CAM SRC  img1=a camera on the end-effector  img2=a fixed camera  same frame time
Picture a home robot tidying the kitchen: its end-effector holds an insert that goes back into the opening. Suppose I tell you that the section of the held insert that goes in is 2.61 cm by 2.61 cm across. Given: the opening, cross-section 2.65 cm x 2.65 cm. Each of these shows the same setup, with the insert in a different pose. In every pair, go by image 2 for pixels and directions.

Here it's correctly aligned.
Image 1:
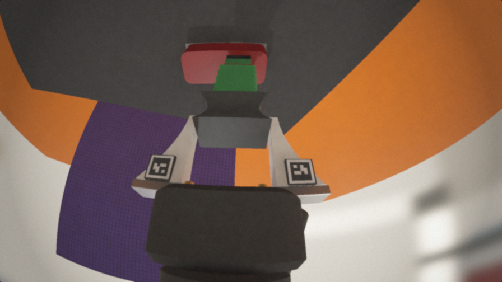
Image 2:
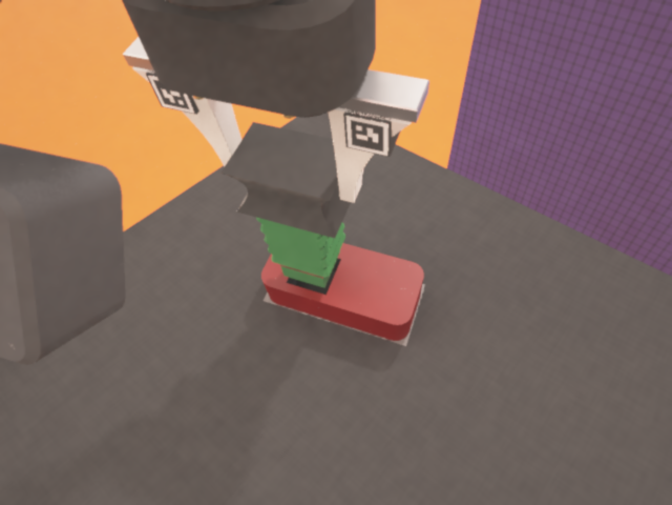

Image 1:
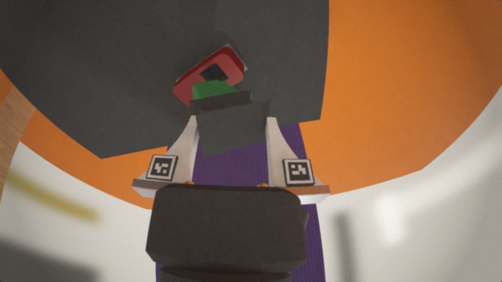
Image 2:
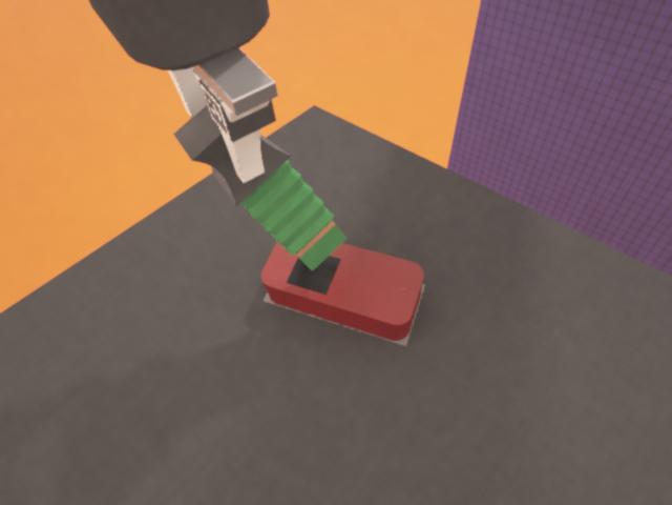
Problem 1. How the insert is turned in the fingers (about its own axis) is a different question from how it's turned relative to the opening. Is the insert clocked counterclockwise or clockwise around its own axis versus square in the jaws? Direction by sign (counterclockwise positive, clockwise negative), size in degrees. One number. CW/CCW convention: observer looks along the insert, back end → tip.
3
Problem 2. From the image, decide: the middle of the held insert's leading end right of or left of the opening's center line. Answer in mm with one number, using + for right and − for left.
7
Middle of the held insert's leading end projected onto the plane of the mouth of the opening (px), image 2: (325, 269)
